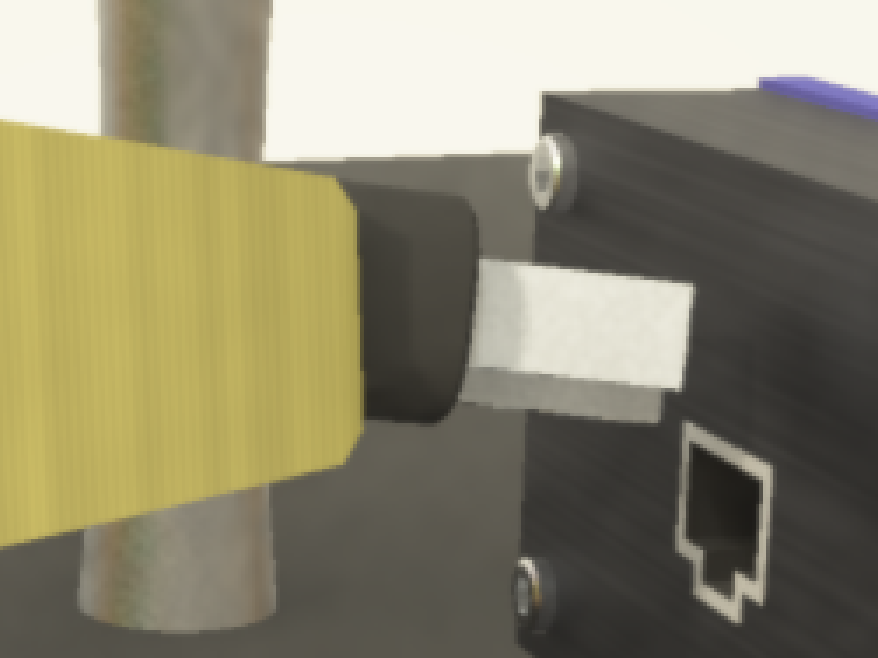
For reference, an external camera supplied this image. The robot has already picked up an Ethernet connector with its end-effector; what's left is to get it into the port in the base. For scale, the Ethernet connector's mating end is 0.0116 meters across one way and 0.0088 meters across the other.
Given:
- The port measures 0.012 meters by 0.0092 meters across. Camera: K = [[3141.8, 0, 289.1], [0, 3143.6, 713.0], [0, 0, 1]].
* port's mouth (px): [722, 510]
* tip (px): [658, 339]
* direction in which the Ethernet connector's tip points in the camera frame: [0.97, 0.08, 0.24]
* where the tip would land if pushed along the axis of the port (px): [737, 336]
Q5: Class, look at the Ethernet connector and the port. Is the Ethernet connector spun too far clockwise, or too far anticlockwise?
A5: anticlockwise
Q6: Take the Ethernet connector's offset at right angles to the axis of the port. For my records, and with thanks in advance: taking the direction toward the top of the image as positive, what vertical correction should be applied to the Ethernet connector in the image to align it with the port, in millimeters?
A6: -11.4 mm
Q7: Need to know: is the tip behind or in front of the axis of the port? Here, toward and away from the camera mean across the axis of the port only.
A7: in front
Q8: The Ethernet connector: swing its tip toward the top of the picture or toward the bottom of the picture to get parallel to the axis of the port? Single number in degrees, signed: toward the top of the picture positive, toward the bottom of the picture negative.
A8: 8.4
